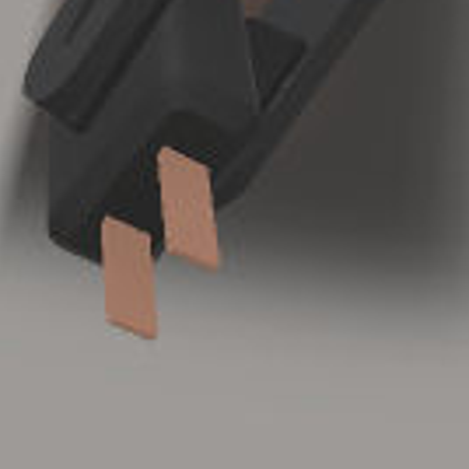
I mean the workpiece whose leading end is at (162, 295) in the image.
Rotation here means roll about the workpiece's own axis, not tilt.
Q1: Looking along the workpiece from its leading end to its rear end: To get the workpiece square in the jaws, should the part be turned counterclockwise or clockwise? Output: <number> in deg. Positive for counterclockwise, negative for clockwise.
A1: -6
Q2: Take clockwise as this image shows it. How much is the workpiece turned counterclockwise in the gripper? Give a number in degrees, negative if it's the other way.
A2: 6
